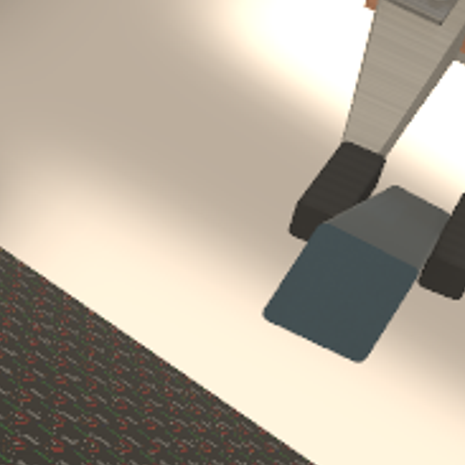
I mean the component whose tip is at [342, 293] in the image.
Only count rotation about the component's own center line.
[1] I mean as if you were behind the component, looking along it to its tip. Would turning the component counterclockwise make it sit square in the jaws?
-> no
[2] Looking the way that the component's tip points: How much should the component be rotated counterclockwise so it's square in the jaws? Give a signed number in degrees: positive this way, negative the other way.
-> -5.5
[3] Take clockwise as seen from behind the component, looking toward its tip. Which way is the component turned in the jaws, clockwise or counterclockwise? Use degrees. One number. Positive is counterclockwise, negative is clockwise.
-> 5.5
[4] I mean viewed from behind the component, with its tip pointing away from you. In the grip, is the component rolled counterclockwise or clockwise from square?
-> counterclockwise
